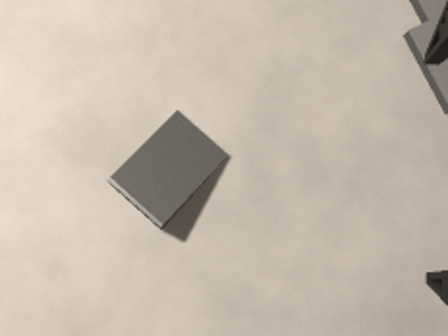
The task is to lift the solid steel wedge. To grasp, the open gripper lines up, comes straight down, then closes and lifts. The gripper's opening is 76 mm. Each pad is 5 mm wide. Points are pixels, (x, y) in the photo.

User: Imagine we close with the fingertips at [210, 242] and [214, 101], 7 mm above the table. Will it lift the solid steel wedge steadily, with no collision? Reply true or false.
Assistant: false
